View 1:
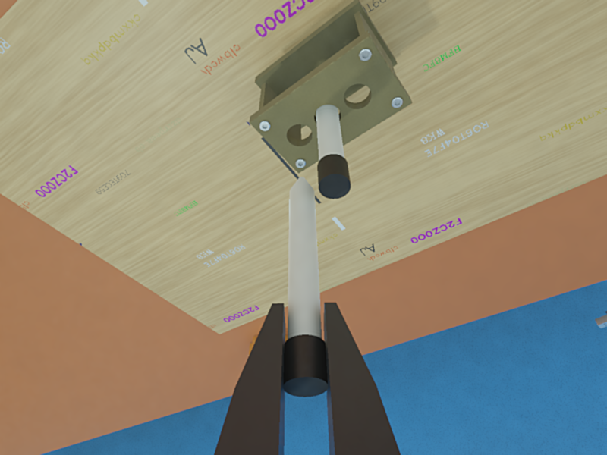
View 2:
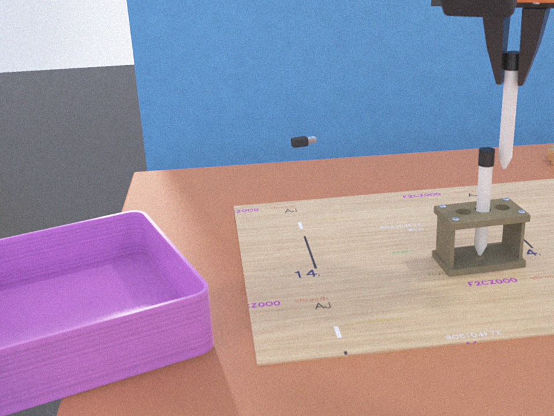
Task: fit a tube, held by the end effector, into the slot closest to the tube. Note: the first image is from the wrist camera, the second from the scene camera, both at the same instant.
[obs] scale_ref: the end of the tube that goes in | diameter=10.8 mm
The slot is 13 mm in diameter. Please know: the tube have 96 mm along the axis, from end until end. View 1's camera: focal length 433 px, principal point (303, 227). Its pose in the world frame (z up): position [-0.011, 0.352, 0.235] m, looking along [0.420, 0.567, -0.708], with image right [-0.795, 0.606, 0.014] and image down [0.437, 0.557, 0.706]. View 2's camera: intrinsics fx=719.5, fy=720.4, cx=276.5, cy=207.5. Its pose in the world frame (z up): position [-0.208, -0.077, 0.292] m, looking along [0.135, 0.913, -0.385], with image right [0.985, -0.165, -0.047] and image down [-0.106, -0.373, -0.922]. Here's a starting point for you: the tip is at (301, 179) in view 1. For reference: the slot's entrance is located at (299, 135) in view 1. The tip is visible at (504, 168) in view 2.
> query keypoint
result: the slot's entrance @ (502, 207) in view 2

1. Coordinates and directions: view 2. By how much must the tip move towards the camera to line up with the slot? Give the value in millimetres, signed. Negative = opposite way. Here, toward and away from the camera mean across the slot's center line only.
0

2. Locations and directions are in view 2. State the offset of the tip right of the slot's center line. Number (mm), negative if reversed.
-1
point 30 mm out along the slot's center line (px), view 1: (299, 172)
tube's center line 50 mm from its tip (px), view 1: (303, 265)
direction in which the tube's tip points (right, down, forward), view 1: [-0.01, -0.71, 0.71]
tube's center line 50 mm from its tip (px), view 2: (508, 109)
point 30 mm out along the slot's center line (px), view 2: (504, 173)
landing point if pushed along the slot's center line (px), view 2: (501, 207)
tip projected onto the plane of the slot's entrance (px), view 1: (300, 135)

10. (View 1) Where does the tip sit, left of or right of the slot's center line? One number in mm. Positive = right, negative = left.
+1
